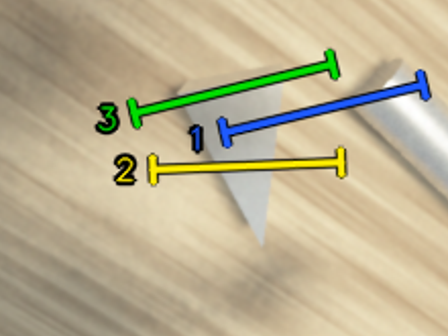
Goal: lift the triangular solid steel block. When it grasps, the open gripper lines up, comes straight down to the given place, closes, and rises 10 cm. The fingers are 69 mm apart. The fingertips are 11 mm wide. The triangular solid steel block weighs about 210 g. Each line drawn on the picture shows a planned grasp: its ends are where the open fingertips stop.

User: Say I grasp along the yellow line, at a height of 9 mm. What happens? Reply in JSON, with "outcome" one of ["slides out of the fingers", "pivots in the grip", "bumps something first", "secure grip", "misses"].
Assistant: {"outcome": "secure grip"}
